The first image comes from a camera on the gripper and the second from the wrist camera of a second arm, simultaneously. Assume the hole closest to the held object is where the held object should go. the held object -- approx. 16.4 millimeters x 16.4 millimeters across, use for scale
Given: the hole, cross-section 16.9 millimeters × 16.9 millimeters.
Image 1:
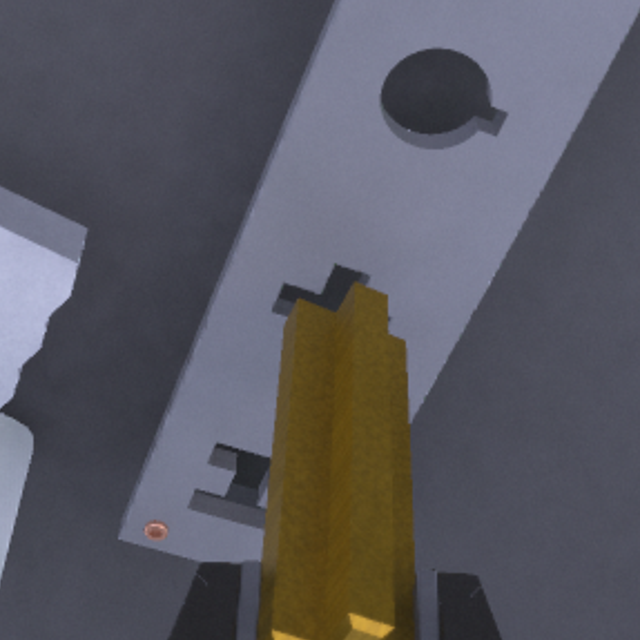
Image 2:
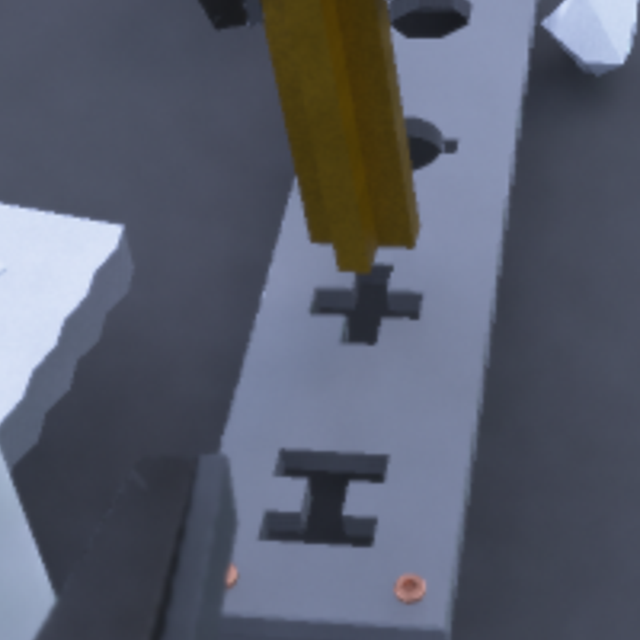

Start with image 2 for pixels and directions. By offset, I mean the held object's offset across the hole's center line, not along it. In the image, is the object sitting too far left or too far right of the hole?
Right

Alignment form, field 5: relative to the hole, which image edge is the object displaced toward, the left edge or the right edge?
Right edge

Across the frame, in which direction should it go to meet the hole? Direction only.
left

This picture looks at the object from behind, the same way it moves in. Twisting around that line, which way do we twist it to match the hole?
Counterclockwise.

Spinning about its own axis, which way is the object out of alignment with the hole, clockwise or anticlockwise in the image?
It's out clockwise.

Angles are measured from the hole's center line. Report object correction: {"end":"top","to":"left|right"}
{"end":"top","to":"right"}

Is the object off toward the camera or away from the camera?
away from the camera

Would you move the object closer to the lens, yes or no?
Yes
